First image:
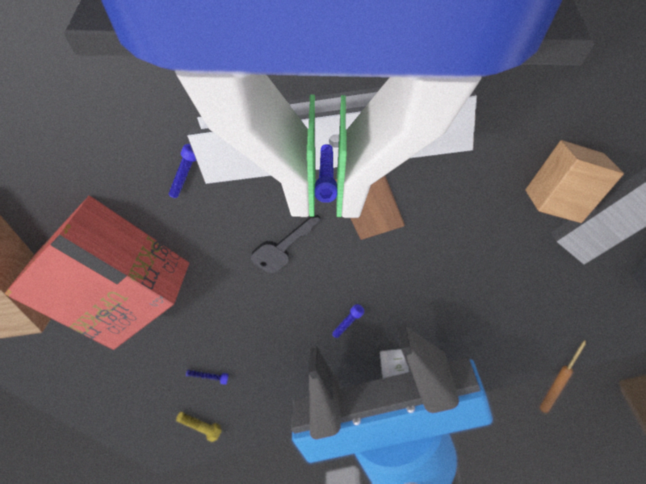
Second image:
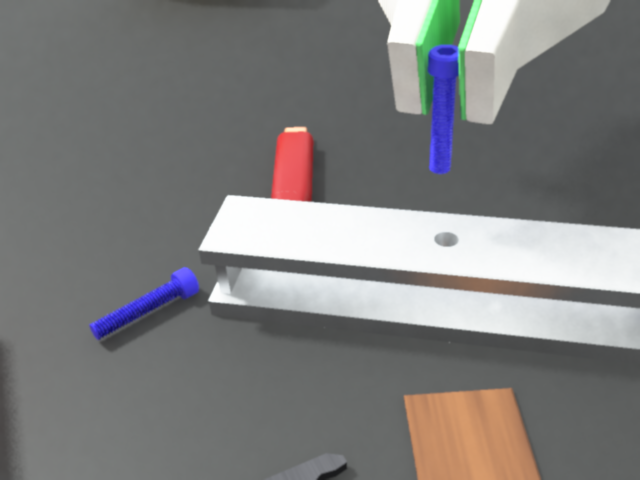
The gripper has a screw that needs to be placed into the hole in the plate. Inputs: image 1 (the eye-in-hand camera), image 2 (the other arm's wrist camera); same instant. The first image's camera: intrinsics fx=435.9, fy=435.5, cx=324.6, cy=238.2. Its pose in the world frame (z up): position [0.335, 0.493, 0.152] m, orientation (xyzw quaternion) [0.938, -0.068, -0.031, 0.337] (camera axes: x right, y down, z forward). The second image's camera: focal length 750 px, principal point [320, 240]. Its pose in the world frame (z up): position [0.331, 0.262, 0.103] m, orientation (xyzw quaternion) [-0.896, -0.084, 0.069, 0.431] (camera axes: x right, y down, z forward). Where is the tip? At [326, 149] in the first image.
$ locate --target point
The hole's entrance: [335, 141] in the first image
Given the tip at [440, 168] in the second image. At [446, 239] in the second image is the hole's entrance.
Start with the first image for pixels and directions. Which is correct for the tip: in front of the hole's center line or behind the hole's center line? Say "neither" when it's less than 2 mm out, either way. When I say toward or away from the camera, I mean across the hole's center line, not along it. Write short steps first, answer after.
The first image: tip at [326, 149], hole at [335, 141]
The second image: tip at [440, 168], hole at [446, 239]
Let g be the gap along the axis, d the offset away from the first image's camera, and s the offset to the right in the first image
s ≈ -3.6 mm
In the first image it looks 3.0 mm out along the axis: 0.45 g + 0.89 d + 0.02 s = 3.0
In the second image it looks 16.8 mm out along the axis: 0.79 g - 0.61 d - 0.11 s = 16.8
Solving: g = 16.9 mm, d = -5.1 mm
Answer: in front
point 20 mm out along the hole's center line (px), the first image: [336, 165]
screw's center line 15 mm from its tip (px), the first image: [326, 169]
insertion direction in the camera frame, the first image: [0.01, -0.64, 0.77]
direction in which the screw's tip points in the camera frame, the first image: [0.01, -0.64, 0.77]
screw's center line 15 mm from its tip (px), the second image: [443, 112]
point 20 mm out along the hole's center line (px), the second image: [450, 171]
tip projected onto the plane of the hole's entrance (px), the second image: [436, 224]
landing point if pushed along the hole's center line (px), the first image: [327, 129]

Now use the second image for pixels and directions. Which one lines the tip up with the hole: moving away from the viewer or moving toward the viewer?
toward

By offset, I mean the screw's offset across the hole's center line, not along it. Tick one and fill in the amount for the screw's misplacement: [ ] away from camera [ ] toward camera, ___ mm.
Away from camera, 5.7 mm
